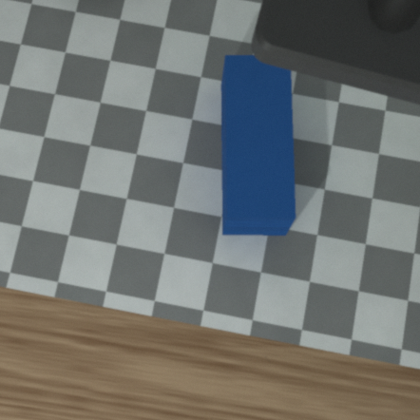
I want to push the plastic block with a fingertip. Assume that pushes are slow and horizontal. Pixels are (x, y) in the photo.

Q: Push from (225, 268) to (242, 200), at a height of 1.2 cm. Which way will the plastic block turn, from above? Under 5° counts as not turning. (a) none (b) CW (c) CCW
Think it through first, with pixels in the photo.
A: In the photo, it goes mostly up.
The center of mass is at (256, 146). Projected to the push's height, it's at (254, 152).
The push's line passes through the center of mass.
Pushing up, through the center of mass, slides it with almost no turn.
Answer: a
